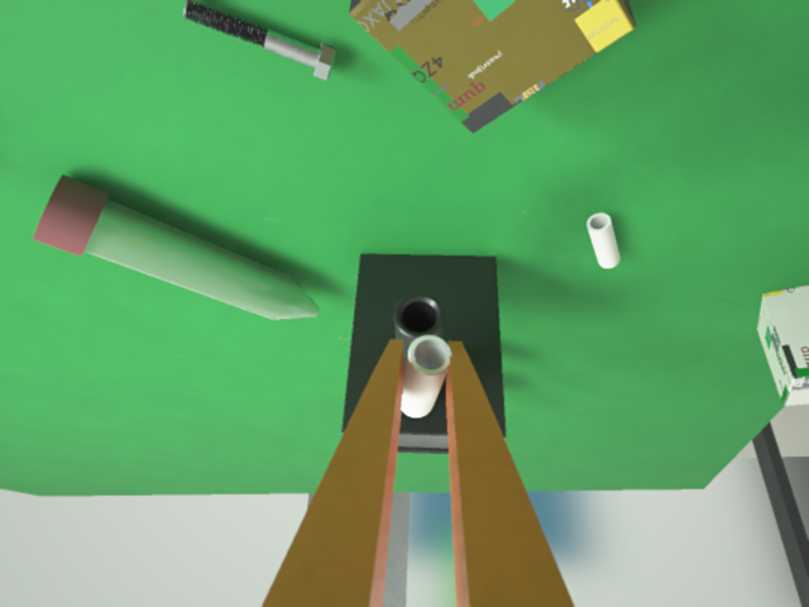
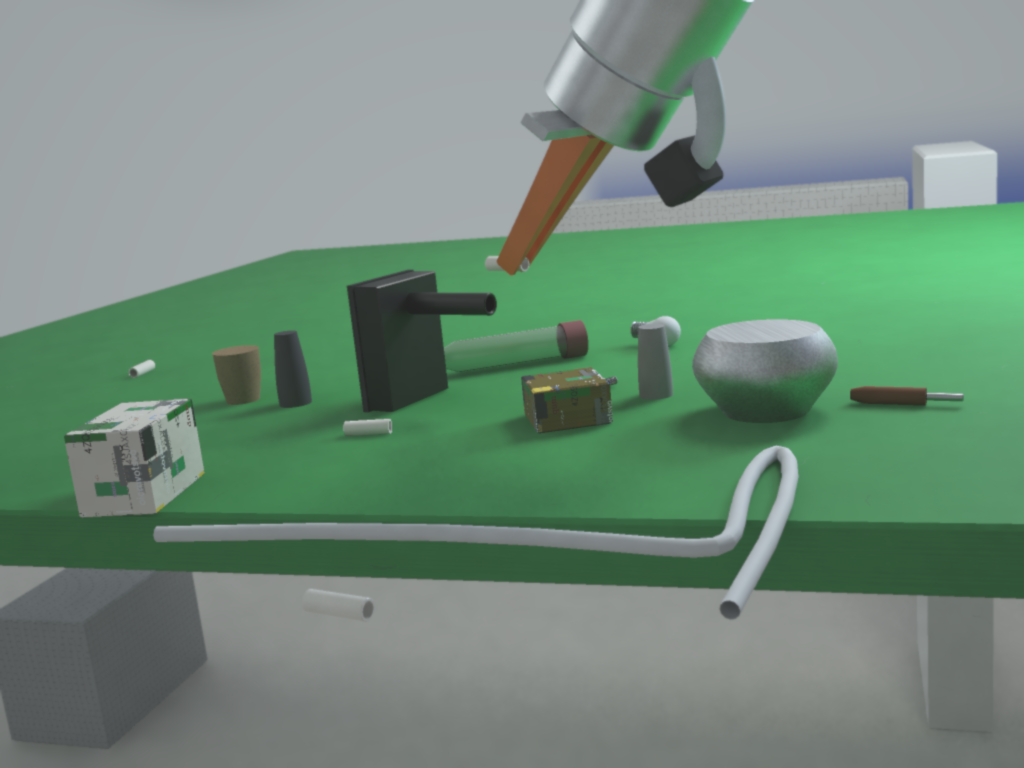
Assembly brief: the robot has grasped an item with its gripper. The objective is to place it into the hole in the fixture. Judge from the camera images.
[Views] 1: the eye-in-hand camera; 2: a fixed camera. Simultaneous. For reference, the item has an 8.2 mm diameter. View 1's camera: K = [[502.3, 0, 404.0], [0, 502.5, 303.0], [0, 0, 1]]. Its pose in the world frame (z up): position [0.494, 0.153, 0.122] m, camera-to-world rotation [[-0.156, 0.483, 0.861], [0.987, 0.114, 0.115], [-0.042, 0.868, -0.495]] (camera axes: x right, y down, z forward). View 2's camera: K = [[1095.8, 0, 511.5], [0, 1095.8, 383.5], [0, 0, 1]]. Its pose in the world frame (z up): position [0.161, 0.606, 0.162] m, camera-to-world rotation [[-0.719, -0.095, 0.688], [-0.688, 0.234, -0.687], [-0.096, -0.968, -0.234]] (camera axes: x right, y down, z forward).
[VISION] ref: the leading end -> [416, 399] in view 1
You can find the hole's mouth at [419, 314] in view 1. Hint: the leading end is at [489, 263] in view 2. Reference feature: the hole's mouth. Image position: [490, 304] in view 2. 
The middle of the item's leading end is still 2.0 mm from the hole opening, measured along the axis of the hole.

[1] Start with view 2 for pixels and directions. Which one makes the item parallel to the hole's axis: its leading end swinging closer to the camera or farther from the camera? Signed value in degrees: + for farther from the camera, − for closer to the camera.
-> -6.2
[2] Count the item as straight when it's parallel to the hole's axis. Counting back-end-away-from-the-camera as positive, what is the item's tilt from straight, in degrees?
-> -6.2 degrees
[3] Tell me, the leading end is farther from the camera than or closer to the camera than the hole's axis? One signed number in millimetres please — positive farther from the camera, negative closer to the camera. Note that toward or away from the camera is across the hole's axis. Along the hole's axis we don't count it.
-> -3.9
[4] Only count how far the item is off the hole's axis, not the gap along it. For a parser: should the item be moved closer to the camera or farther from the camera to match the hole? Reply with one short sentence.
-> It should be moved farther from the camera.
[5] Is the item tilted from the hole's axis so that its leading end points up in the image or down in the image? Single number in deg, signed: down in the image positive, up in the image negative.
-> -1.3
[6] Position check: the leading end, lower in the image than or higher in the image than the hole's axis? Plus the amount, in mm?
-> higher, 23.0 mm
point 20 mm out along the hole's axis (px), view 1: [419, 271]
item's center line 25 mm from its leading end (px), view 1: [429, 355]
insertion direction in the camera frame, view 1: [0.03, 0.50, 0.87]
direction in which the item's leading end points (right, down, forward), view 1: [-0.08, 0.49, 0.87]
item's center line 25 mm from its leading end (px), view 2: [524, 264]
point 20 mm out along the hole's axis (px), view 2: [520, 304]
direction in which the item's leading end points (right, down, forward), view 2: [-0.77, -0.08, 0.64]
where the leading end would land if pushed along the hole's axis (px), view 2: [486, 263]
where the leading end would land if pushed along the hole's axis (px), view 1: [416, 402]
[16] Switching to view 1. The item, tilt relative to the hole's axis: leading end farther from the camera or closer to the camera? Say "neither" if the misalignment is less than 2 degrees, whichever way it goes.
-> neither
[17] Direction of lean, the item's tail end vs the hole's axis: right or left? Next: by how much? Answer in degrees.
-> right, 6.3 degrees
